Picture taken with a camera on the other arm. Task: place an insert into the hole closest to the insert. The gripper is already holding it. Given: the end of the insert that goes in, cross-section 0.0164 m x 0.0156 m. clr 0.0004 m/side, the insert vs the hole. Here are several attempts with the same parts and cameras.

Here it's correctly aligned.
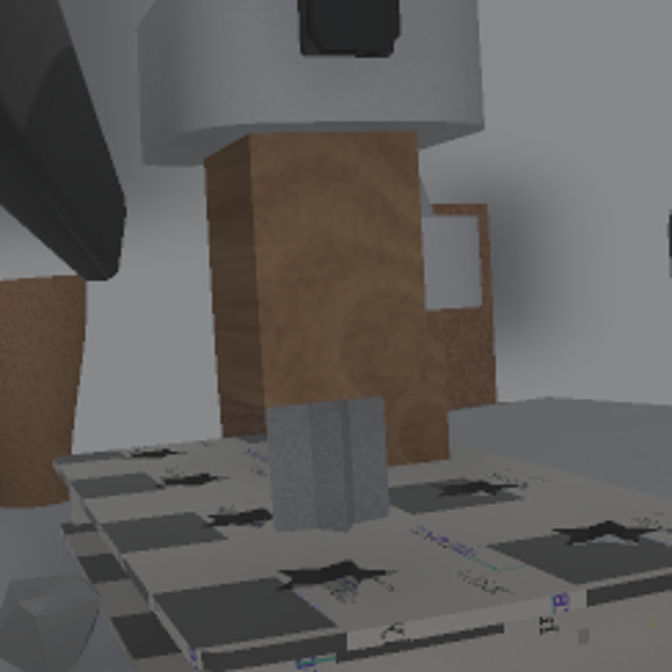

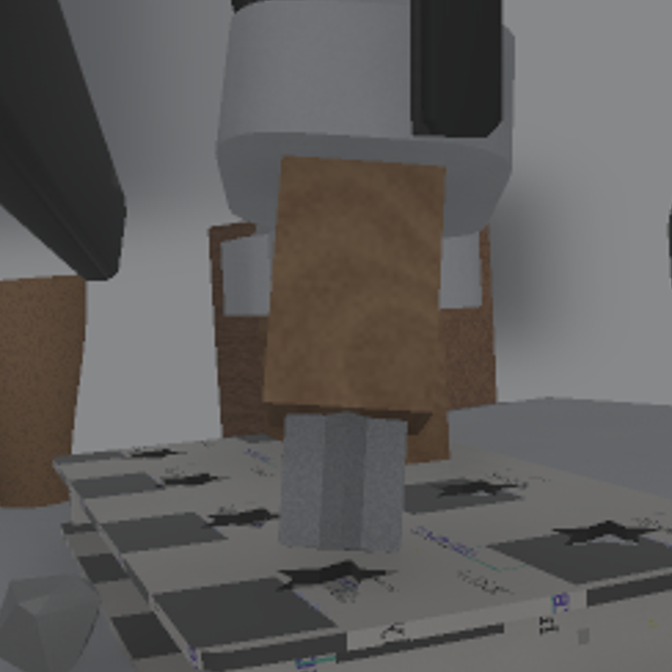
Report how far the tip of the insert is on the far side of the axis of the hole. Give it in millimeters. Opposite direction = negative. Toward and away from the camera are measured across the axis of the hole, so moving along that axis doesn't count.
-1
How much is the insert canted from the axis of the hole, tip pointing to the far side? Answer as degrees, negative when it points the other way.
-14
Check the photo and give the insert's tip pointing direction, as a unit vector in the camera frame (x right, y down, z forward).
[-0.05, 0.99, -0.10]
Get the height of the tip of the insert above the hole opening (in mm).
4 mm

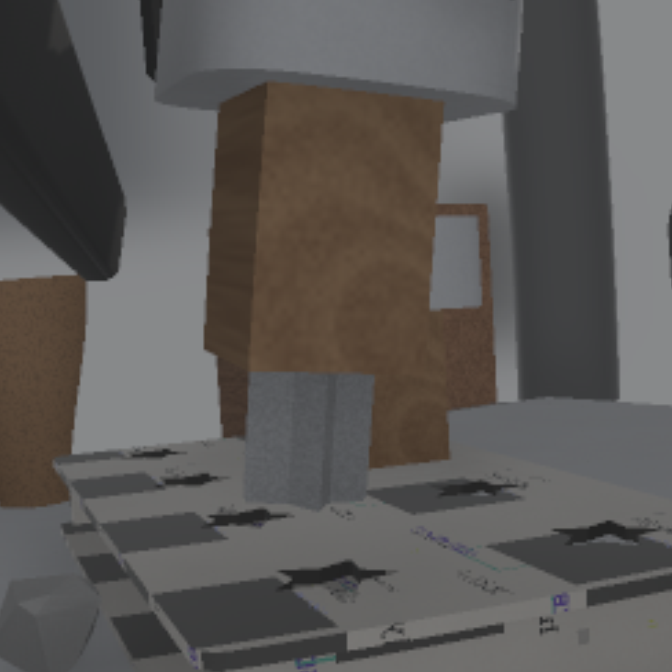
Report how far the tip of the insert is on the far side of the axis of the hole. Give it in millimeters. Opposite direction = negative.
-7
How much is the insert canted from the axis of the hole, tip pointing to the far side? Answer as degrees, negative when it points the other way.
2
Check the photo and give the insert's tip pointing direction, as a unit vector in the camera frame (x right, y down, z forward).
[-0.07, 0.98, 0.18]
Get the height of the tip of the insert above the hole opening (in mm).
13 mm

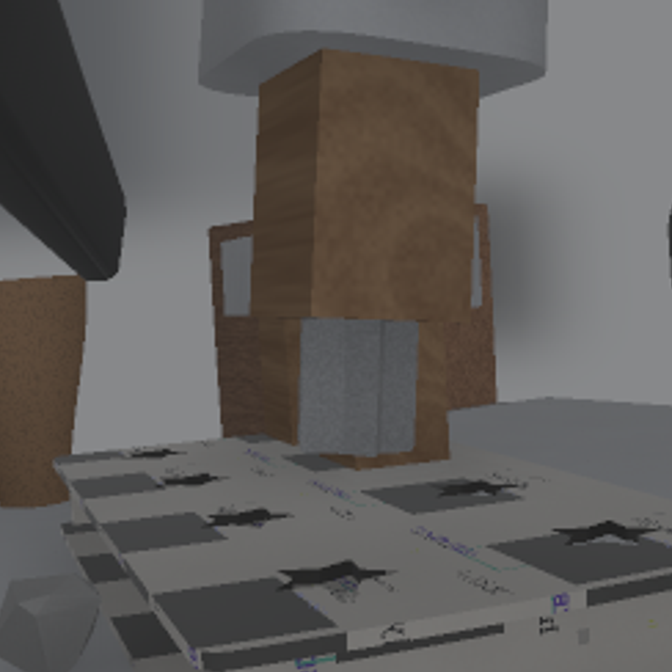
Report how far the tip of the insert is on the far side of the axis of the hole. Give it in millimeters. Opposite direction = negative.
0
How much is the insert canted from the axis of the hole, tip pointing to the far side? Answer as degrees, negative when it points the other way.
-2
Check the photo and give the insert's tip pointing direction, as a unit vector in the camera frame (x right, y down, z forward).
[-0.04, 0.99, 0.12]
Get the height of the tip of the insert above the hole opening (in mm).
17 mm

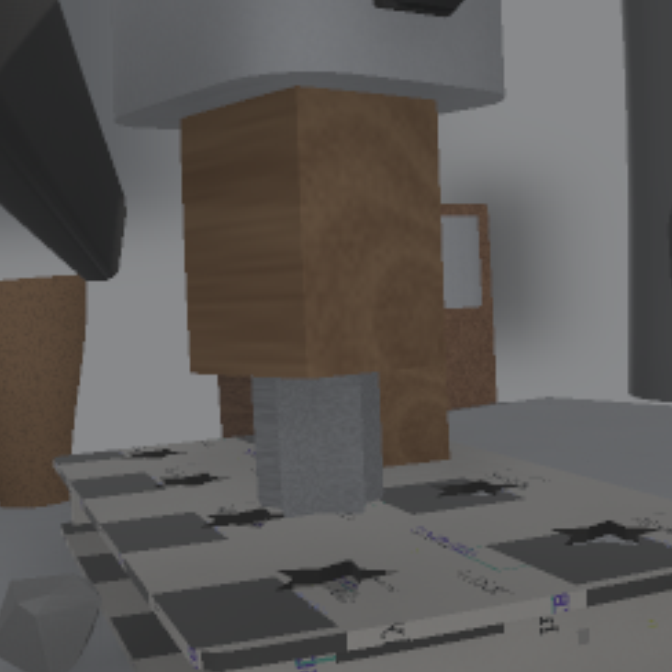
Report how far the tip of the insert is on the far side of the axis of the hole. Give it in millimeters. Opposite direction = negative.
-8
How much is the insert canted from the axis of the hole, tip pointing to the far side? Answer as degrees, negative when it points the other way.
0
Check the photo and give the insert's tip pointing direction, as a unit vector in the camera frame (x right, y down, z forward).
[0.04, 0.99, 0.15]
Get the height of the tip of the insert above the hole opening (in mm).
11 mm

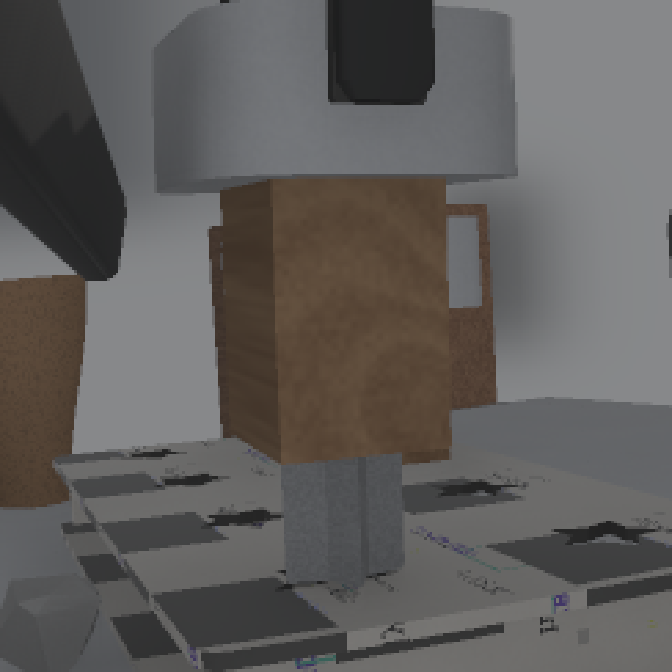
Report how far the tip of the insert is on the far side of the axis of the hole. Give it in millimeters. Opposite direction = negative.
-5
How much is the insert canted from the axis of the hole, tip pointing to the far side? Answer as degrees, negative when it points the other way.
2
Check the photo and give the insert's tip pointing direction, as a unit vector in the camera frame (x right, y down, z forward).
[0.02, 0.98, 0.20]
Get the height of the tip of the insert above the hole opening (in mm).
2 mm
